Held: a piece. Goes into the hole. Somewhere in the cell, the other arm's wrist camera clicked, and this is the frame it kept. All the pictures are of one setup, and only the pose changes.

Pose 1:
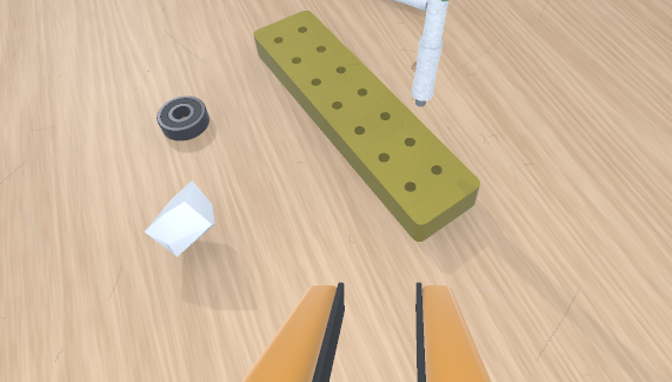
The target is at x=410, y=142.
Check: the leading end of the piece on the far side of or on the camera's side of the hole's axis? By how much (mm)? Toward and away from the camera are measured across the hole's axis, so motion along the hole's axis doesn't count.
far side, 1 mm

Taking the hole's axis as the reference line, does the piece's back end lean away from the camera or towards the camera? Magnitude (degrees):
away, 2 deg

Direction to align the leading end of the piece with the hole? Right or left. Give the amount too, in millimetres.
left, 3 mm

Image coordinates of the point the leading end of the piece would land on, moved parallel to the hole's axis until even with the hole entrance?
x=417, y=139

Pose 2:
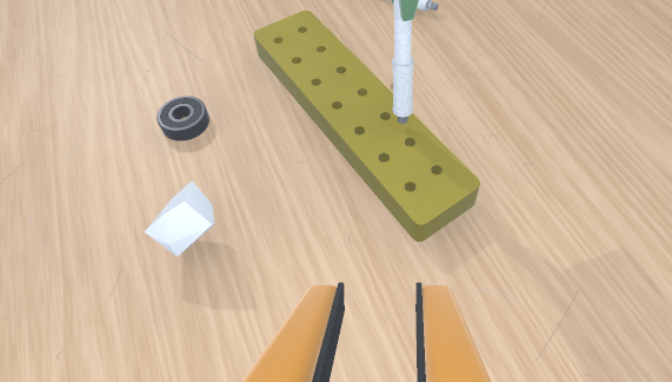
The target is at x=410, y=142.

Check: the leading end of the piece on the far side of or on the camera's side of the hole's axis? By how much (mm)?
far side, 8 mm

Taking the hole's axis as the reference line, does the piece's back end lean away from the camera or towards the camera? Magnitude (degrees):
away, 10 deg

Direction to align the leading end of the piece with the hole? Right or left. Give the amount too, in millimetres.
right, 3 mm

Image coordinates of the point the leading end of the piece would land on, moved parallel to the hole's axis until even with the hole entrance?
x=402, y=125

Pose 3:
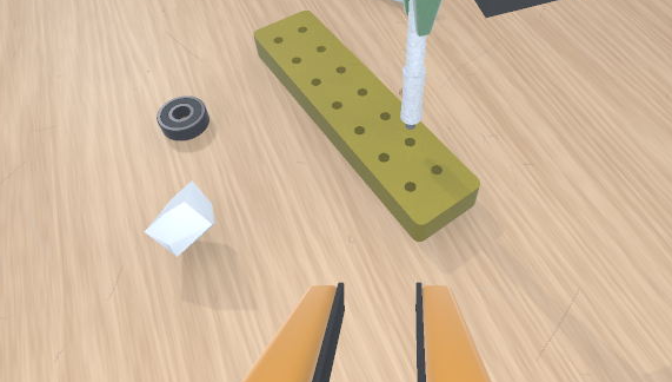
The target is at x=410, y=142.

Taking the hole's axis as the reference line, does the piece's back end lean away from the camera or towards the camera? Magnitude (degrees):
away, 1 deg

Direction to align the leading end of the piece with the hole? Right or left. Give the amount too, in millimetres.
0 mm

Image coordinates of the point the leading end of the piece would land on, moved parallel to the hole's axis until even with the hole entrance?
x=409, y=142

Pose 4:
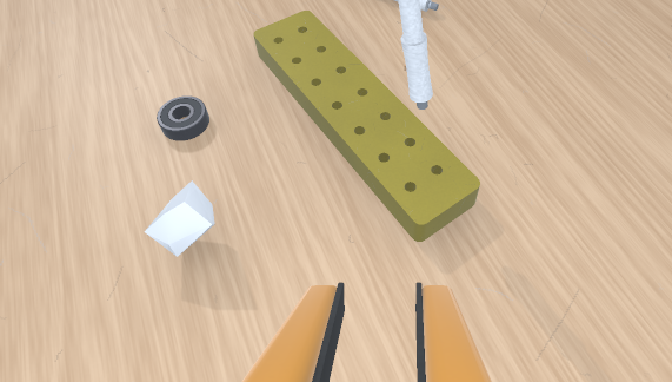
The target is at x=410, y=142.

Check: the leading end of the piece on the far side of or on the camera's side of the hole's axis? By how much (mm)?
camera's side, 6 mm

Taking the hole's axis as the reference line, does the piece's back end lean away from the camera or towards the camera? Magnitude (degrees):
away, 4 deg

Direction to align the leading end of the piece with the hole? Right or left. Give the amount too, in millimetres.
left, 3 mm

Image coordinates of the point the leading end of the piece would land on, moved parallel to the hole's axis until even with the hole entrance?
x=418, y=156

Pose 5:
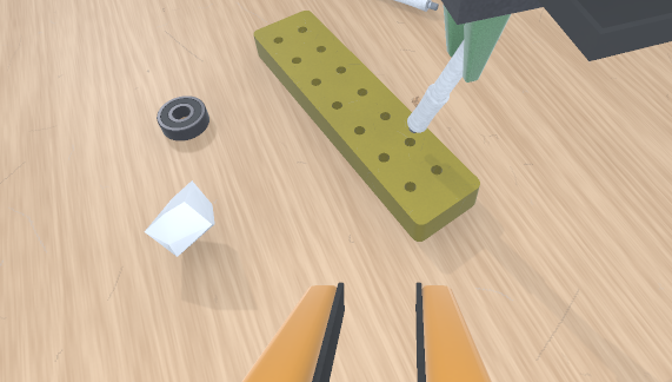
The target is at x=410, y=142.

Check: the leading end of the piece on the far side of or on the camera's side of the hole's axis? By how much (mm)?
0 mm

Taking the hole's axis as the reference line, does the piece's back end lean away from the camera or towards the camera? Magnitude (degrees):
towards, 13 deg

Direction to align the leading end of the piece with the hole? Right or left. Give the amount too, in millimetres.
left, 1 mm

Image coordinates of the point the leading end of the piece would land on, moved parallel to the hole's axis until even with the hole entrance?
x=412, y=141
